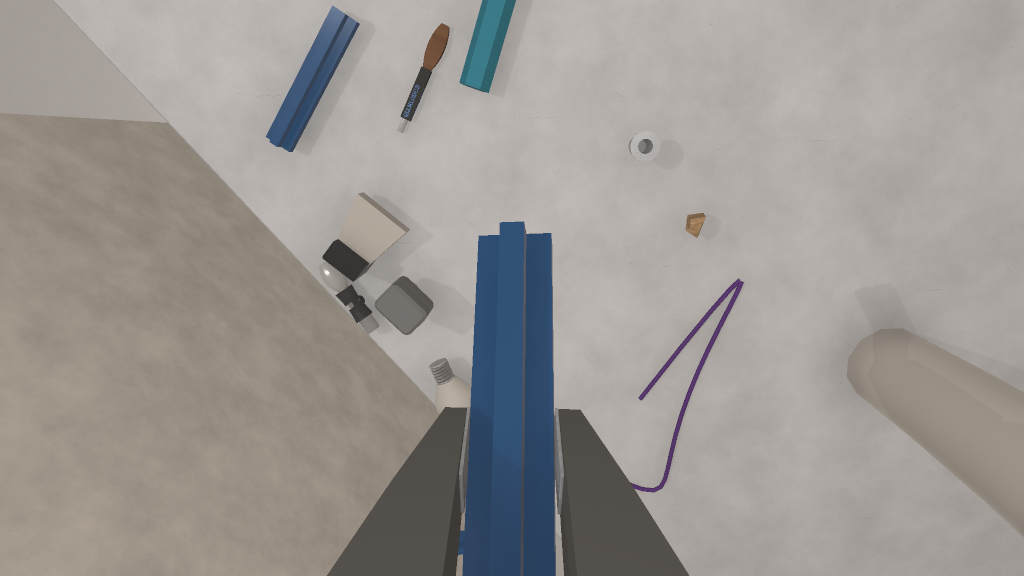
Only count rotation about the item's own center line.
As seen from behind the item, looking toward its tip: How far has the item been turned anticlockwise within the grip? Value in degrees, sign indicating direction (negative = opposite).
6.3
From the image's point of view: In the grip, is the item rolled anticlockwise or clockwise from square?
Anticlockwise
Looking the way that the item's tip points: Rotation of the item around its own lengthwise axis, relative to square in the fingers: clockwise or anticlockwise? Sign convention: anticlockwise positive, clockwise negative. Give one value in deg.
6.3
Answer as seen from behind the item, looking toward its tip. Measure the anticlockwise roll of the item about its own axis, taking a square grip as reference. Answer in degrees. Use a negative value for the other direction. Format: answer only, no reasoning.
6.3
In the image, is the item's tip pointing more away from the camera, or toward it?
Away
